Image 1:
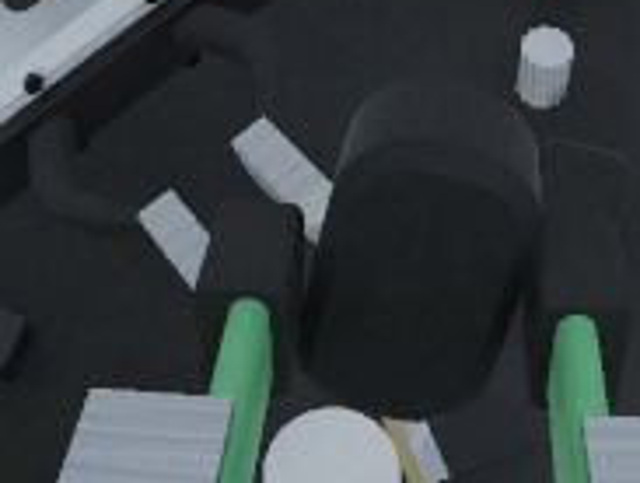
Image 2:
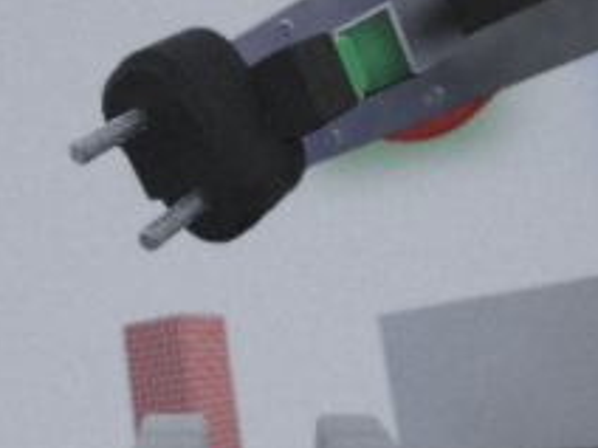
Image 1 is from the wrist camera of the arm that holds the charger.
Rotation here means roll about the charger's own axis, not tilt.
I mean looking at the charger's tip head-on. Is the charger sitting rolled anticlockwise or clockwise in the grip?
anticlockwise
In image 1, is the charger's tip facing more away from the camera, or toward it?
away
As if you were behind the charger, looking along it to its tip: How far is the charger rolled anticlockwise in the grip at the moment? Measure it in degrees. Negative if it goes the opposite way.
-12
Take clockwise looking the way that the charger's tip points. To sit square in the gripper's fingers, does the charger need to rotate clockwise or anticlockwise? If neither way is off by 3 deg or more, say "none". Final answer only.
anticlockwise
